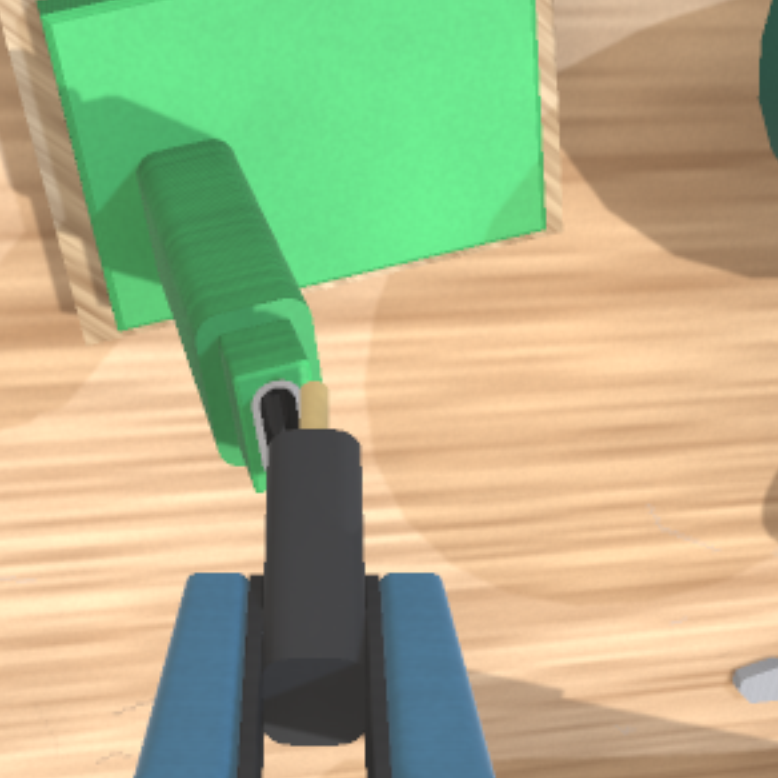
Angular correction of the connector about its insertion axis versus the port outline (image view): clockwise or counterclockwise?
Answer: counterclockwise
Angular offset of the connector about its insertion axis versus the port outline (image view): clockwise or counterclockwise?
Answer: clockwise
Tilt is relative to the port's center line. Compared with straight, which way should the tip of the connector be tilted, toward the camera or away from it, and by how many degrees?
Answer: Away from the camera, 7°
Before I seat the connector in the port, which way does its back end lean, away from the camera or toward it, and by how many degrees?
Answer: Away from the camera, by 7 degrees.
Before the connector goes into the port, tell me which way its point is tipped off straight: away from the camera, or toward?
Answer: Toward
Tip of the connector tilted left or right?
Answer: Right
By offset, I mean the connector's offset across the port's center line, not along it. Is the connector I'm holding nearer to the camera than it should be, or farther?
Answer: It's nearer than it should be.
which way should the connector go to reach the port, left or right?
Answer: left
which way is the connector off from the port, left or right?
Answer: right
